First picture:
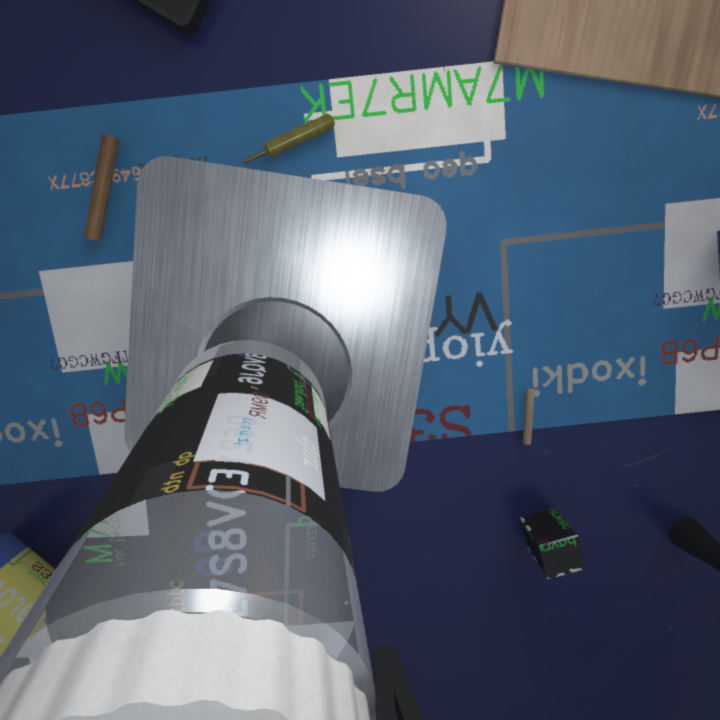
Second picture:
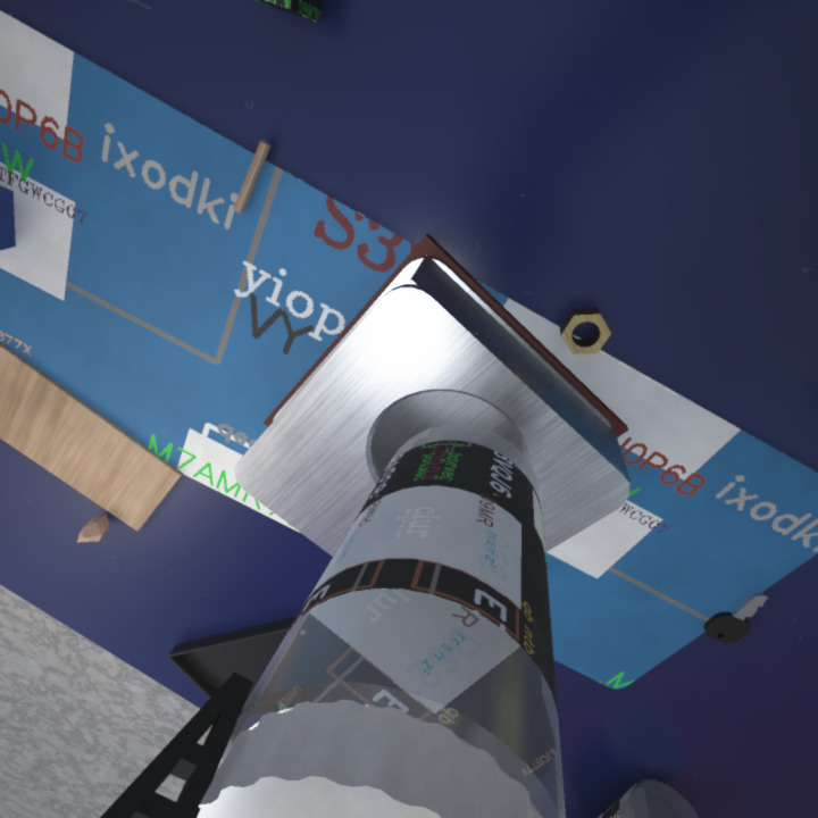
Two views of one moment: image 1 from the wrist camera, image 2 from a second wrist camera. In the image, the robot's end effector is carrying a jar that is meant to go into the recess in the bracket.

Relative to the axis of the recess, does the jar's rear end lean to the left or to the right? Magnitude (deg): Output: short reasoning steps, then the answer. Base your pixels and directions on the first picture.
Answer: Leading end at (250, 410)
50 mm back along its center line: (236, 479)
If it were straight, that would be at (212, 458)
The difference has a component of 21.7 px to the right
At about 3.27 px/mm, that's 21.7 / 3.27 = 6.6 mm
Its rear end leans asin(6.6 / 50) = 8° that way, so its leading end points to the left
Final answer: 8 degrees right
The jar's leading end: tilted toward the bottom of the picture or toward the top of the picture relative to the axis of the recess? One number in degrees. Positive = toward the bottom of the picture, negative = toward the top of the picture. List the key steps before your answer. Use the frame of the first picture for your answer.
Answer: Leading end at (250, 410)
50 mm back along its center line: (236, 479)
If it were straight, that would be at (212, 458)
The difference has a component of 22.9 px toward the bottom of the picture
At about 3.06 px/mm, that's 22.9 / 3.06 = 7.5 mm
Its rear end leans asin(7.5 / 50) = 9° that way, so its leading end points toward the top of the picture
Final answer: -9
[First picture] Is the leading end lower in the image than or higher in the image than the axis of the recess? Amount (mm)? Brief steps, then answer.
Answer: Leading end at (250, 410), recess at (274, 375)
Gap along the axis ≈ 27.5 mm
Pushed straight in, it lands at (263, 393)
Its miss has a component of 17.3 px toward the bottom of the picture
Scale that way ≈ 2.06 px/mm
Offset = 17.3 / 2.06 = 8.4 mm
Final answer: 8.4 mm lower
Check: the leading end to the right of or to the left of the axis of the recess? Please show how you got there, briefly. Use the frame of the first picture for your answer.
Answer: Leading end at (250, 410), recess at (274, 375)
Gap along the axis ≈ 27.5 mm
Pushed straight in, it lands at (263, 393)
Its miss has a component of 11.7 px to the left
Scale that way ≈ 2.13 px/mm
Offset = 11.7 / 2.13 = 5.5 mm
Final answer: Left
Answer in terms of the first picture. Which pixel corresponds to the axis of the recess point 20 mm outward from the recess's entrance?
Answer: (266, 386)
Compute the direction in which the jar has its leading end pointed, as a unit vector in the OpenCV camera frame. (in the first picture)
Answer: [-0.15, -0.33, 0.93]
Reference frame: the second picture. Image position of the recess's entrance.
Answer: (445, 462)
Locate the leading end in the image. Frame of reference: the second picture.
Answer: (460, 496)
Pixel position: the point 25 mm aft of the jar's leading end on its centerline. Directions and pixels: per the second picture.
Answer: (452, 529)
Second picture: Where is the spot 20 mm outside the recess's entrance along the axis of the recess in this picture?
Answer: (439, 489)
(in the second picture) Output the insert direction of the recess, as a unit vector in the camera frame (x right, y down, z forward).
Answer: [0.18, -0.49, 0.85]
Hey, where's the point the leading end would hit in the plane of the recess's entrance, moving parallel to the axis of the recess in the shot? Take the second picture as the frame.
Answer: (466, 456)
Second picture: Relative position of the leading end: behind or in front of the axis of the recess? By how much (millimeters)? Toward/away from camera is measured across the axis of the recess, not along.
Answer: 5.0 mm in front
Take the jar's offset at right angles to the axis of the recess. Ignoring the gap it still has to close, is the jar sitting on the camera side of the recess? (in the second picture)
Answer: Yes
